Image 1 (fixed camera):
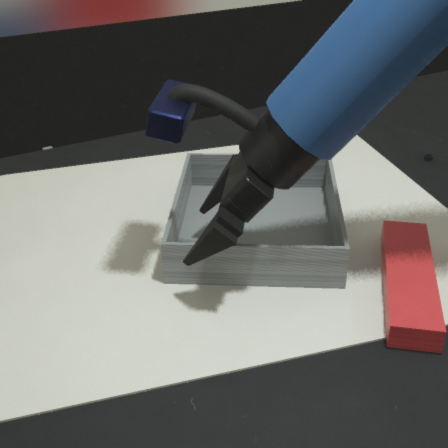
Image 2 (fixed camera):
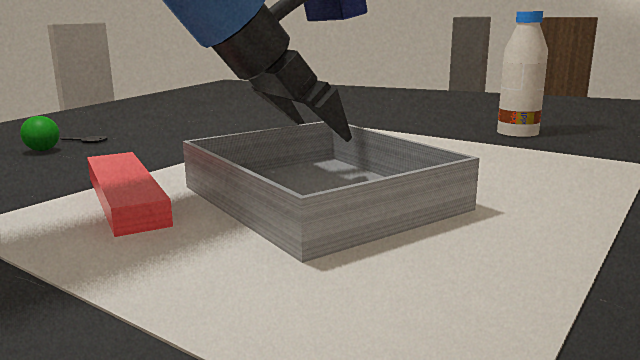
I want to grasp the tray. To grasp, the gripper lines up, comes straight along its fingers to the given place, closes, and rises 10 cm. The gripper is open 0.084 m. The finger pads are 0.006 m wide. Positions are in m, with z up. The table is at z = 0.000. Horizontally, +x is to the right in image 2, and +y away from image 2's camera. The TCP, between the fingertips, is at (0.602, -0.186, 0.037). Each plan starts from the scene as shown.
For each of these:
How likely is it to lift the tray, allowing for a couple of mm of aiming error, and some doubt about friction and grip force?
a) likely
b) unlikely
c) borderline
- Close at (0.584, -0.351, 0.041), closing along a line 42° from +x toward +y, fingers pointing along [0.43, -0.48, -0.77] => c
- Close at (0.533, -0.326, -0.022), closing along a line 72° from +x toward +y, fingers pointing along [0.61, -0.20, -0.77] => b
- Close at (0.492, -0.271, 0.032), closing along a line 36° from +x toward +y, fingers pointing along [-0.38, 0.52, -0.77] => a
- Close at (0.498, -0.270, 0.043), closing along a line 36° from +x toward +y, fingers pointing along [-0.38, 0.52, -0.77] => b
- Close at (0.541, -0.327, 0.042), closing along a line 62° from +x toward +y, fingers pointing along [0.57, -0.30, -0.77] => b
